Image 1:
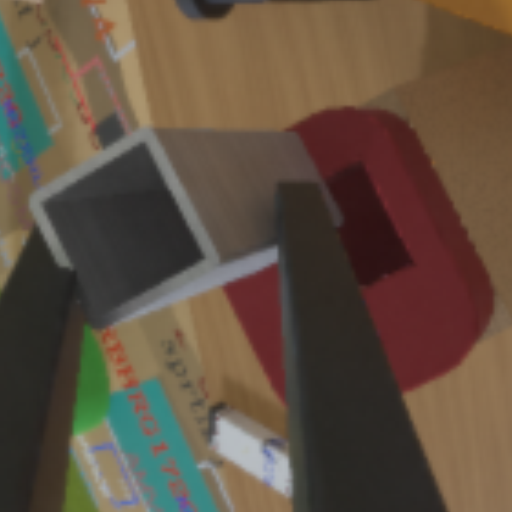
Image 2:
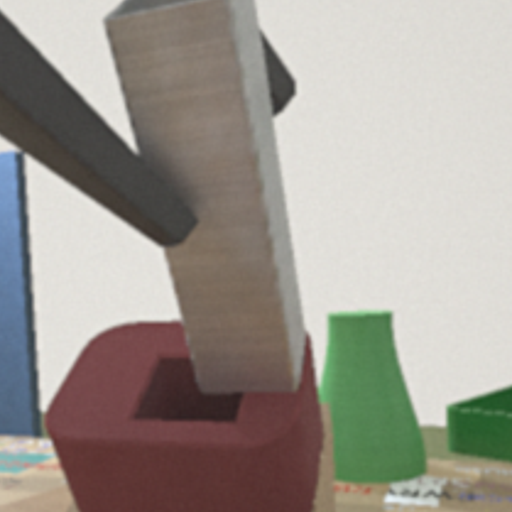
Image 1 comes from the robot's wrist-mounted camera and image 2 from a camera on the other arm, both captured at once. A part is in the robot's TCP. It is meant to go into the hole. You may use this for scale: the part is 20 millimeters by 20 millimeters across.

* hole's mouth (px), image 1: (336, 237)
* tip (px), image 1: (274, 201)
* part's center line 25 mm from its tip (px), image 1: (235, 208)
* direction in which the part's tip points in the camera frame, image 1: [0.31, 0.01, 0.95]
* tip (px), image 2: (254, 360)
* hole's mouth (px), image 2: (194, 384)
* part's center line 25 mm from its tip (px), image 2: (233, 258)
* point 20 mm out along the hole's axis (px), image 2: (174, 303)
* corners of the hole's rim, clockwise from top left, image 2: (160, 354), (253, 353), (235, 419), (131, 417)
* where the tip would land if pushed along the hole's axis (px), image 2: (254, 362)
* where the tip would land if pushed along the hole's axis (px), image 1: (275, 200)

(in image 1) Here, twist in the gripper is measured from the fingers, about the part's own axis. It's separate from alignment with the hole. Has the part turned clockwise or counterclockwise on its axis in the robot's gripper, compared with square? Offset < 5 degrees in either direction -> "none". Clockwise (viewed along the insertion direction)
counterclockwise

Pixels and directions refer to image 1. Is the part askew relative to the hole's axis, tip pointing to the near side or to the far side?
far side

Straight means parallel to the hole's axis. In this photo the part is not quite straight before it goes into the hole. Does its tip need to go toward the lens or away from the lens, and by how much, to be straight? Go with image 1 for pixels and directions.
Toward the lens, 3°

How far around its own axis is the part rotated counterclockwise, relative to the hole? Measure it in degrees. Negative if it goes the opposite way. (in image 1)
1

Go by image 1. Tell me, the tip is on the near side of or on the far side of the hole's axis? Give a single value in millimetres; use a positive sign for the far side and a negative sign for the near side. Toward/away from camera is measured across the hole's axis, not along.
9.3
